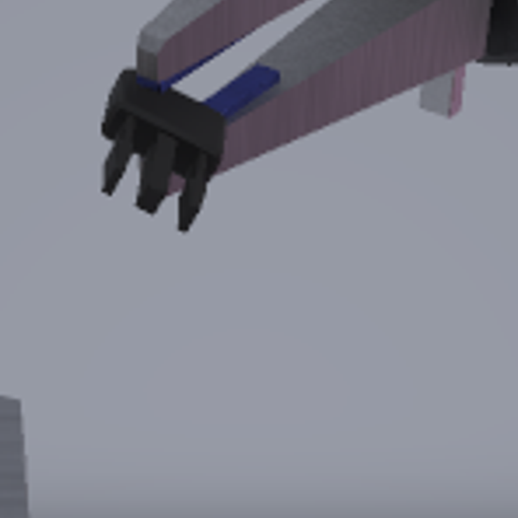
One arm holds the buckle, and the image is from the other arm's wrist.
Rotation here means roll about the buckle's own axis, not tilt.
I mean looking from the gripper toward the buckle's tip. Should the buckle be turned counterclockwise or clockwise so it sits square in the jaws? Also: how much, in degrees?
27 degrees clockwise
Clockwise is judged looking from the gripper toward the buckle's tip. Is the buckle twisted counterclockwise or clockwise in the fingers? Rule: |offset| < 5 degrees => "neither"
Counterclockwise
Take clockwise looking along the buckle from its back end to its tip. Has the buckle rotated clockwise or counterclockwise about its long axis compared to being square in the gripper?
Counterclockwise
